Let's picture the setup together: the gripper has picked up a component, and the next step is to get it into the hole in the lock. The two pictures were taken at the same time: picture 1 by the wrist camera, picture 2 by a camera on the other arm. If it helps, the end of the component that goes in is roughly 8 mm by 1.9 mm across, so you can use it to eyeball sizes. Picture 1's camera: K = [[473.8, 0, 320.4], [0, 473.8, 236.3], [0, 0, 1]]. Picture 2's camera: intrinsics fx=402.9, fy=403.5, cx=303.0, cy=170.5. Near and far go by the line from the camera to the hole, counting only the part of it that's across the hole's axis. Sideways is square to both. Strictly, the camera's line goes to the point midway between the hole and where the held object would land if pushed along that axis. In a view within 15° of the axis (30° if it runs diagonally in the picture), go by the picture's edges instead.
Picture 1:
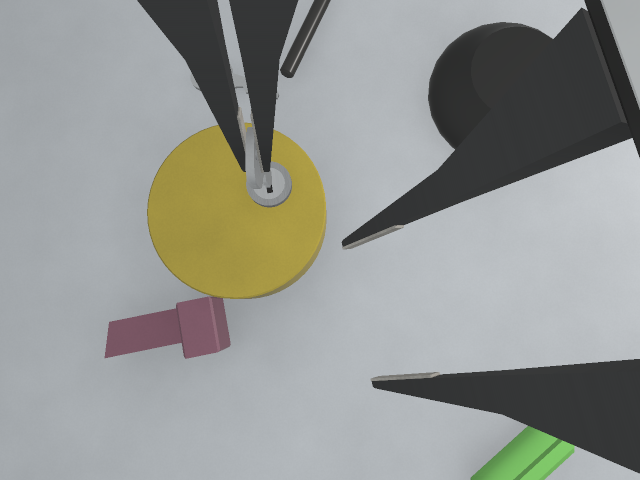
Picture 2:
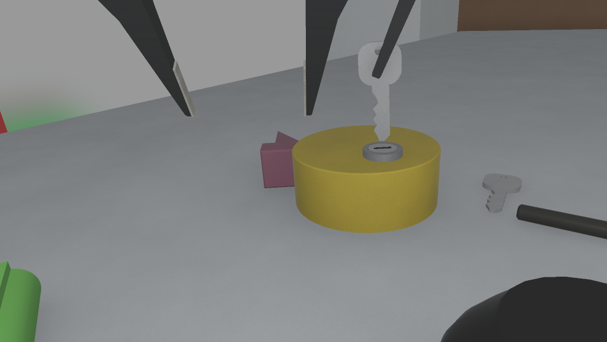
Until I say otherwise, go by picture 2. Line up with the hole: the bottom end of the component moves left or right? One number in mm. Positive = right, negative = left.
0

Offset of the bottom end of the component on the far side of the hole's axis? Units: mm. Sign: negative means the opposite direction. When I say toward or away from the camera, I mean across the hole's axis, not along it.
-1

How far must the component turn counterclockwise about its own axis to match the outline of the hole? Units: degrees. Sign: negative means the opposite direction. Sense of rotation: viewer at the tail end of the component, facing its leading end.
9

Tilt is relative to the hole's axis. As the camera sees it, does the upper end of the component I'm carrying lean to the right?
No

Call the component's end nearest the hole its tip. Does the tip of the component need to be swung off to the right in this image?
No.
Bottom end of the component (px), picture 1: (269, 181)
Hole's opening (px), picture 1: (268, 183)
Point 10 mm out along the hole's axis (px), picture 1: (265, 177)
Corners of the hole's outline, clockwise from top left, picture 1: (264, 174), (270, 173), (273, 192), (267, 193)
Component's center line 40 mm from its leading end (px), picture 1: (253, 156)
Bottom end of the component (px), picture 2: (381, 140)
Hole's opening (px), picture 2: (382, 147)
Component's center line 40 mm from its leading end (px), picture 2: (379, 56)
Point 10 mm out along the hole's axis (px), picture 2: (382, 128)
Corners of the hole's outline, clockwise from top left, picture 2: (373, 147), (390, 146), (391, 148), (374, 149)
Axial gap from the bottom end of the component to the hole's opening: 4 mm
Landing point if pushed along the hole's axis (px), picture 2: (381, 148)
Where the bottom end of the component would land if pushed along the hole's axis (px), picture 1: (271, 184)
